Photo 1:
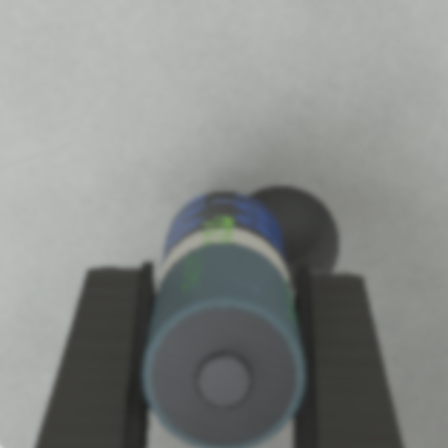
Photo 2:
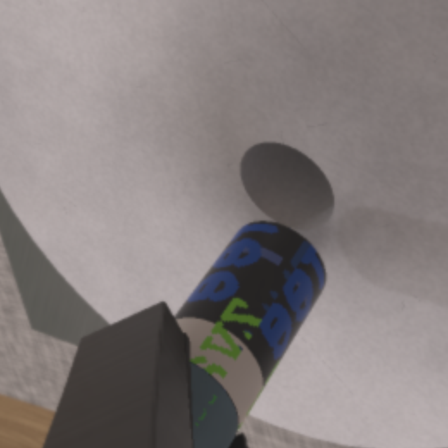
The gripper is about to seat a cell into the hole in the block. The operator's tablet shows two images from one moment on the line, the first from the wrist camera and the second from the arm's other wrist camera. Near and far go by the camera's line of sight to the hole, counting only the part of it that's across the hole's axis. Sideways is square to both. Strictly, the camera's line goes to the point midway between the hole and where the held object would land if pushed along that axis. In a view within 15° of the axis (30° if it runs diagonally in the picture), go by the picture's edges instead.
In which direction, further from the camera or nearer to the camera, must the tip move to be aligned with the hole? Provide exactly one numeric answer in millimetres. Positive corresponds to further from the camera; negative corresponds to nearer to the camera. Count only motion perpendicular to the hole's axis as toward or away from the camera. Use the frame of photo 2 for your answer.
-4.4
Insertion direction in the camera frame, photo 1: [0.01, -0.12, 0.99]
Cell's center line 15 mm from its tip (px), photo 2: [232, 331]
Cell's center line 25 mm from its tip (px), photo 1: [223, 302]
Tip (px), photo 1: [223, 247]
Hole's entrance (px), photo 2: [286, 186]
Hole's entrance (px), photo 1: [280, 244]
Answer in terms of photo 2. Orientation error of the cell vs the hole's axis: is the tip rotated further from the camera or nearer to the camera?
Further
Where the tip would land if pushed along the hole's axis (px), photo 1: [223, 239]
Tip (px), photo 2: [279, 261]
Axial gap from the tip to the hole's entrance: 7.8 mm
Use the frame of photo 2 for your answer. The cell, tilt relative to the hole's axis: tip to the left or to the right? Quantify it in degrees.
2° left
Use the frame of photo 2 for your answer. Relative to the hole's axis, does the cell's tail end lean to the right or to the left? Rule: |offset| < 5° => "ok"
ok
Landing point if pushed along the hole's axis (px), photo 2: [305, 228]
